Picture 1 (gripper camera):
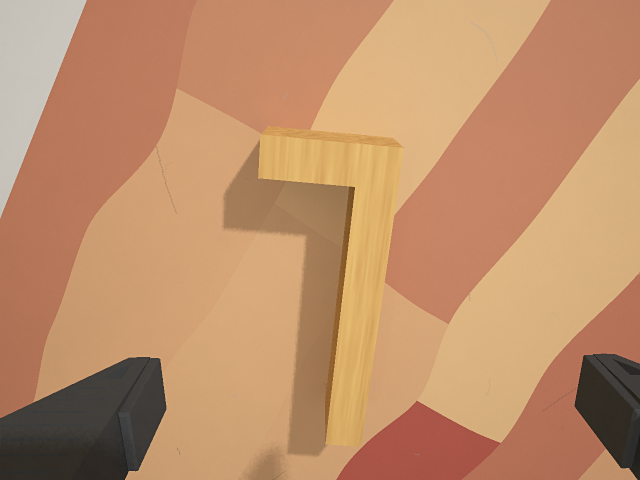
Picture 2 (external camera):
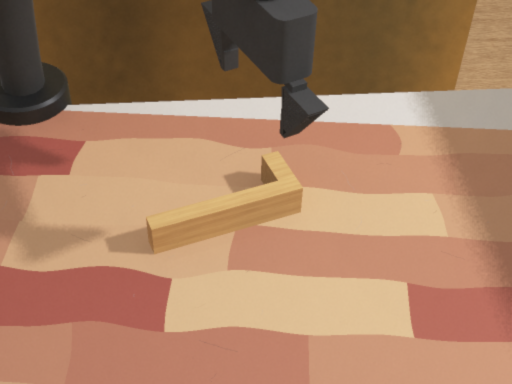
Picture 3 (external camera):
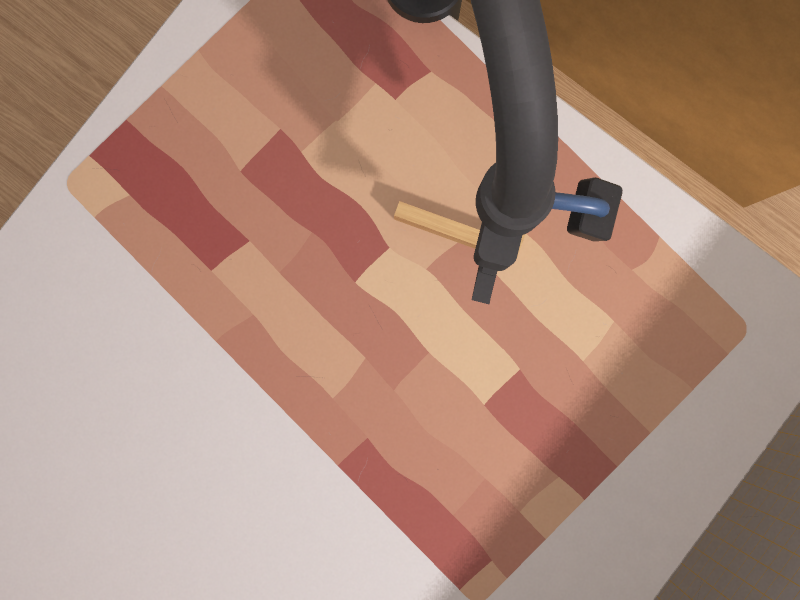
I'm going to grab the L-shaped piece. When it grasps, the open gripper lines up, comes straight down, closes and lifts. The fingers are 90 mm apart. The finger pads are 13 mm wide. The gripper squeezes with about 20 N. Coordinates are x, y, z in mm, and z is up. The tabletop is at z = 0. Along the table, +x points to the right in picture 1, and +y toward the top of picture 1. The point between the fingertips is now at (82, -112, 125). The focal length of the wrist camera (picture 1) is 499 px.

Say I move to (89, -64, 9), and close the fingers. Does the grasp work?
No.

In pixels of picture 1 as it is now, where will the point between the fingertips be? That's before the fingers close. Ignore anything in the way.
(364, 112)
